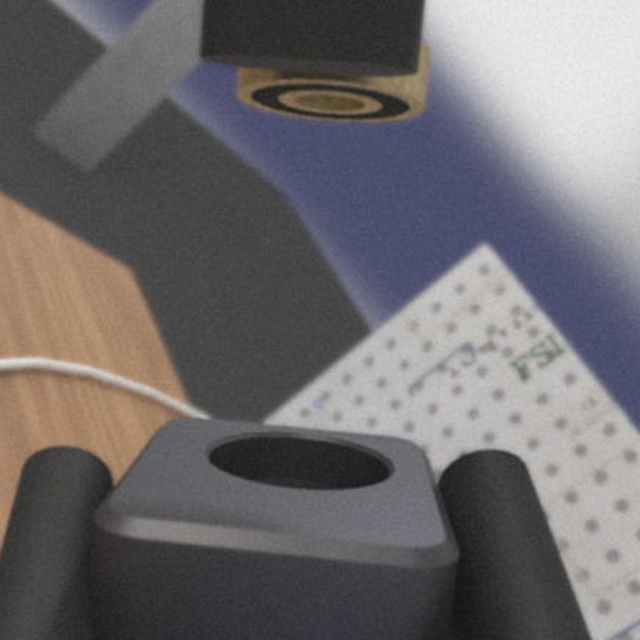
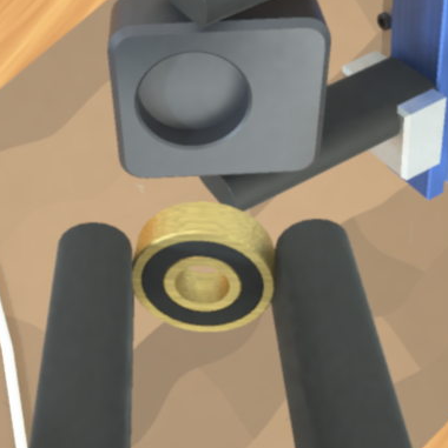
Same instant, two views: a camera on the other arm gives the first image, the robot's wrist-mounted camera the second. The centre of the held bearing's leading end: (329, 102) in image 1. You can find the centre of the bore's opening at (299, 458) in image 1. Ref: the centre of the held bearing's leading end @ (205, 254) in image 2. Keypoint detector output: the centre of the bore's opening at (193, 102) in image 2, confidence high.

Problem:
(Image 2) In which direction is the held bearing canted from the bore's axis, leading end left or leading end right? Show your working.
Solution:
Leading end at (205, 254)
10 mm back along its center line: (200, 302)
If it were straight, that would be at (208, 302)
The difference has a component of 8.4 px left
At about 6.75 px/mm, that's 8.4 / 6.75 = 1.2 mm
Its back end leans asin(1.2 / 10) = 7° that way, so its leading end points right
Answer: Right
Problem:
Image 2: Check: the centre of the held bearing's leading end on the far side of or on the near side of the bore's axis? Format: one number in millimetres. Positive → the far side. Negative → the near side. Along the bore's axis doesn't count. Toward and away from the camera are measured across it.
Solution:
-0.1
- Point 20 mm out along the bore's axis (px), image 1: (312, 301)
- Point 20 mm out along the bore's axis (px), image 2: (198, 163)
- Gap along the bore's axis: 43.6 mm
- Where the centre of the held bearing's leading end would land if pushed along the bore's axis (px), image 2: (193, 102)
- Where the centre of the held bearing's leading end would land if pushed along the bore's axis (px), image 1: (299, 458)
